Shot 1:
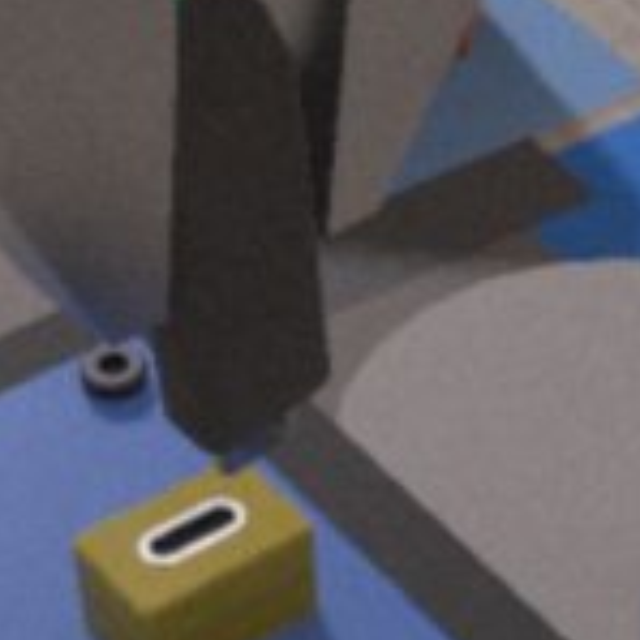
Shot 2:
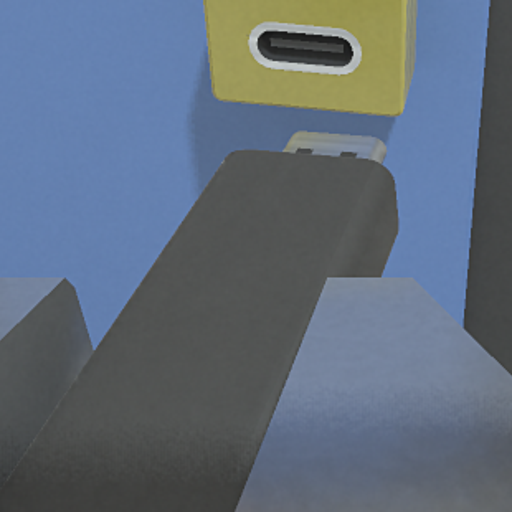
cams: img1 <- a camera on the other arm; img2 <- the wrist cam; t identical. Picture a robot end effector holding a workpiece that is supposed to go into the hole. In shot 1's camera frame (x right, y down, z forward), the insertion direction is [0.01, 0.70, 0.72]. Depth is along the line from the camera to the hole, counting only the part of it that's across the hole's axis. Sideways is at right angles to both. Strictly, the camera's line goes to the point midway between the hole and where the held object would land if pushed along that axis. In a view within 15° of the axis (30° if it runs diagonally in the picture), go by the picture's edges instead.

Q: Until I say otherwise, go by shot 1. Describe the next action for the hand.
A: Swing the workpiece's rear end 2° right and 8° away from the camera, pivoting on its tip. Roll it 5° clockwise, as seen from its rear end. Shift the workpiece 6.1 mm left and 1.1 mm away from the camera. Then slide it straight in.
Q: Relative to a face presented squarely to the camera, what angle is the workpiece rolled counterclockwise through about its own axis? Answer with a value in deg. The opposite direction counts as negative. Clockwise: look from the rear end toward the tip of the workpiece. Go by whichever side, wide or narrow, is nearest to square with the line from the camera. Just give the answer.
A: 33
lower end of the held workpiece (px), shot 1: (256, 447)
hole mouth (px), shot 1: (192, 531)
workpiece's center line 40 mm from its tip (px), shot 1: (205, 111)
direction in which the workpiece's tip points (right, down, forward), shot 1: [0.03, 0.58, 0.81]
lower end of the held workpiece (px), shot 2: (339, 145)
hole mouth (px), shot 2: (305, 48)
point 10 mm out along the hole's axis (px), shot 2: (280, 94)
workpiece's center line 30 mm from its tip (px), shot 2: (199, 415)
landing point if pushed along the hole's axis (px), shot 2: (358, 94)
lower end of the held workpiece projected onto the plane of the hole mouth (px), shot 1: (263, 533)
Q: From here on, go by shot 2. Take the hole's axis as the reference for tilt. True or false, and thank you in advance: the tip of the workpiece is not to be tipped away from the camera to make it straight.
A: False
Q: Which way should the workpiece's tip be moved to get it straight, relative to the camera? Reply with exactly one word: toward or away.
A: away
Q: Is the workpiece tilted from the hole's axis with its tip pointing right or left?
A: right
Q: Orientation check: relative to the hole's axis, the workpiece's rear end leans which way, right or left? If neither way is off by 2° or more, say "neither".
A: left
